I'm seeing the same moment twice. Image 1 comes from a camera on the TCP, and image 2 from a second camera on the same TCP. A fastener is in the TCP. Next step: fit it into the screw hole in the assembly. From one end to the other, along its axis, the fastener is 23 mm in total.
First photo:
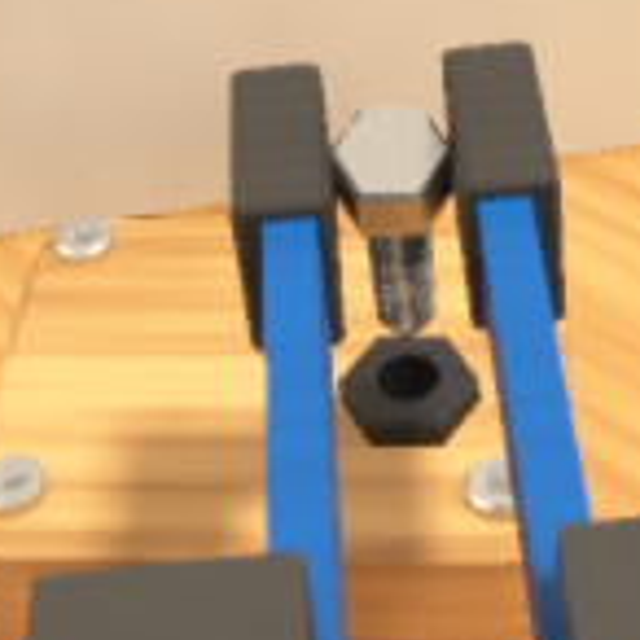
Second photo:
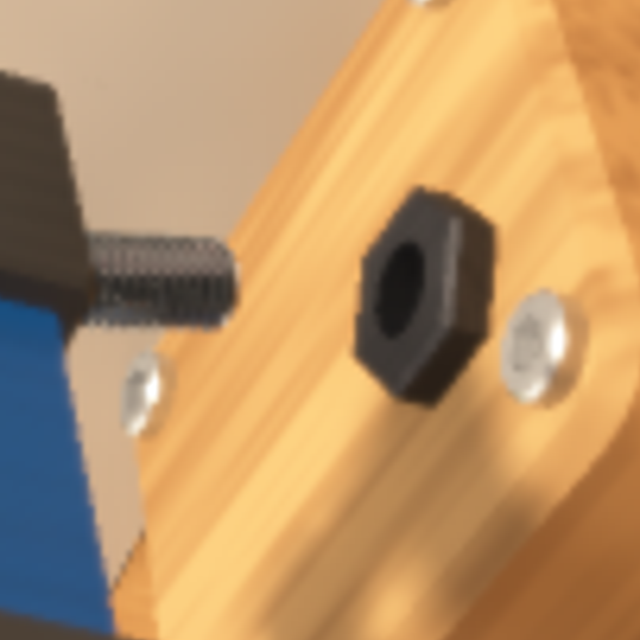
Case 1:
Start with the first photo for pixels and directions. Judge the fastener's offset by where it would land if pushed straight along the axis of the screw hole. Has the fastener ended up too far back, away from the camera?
No
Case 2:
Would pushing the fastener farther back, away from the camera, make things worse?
No
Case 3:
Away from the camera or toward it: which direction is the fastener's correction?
Away from the camera.
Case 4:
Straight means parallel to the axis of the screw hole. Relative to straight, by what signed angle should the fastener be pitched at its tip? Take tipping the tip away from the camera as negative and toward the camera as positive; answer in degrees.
+18°
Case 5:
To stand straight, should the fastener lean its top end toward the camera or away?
away
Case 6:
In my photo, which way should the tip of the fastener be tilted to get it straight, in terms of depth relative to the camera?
Toward the camera
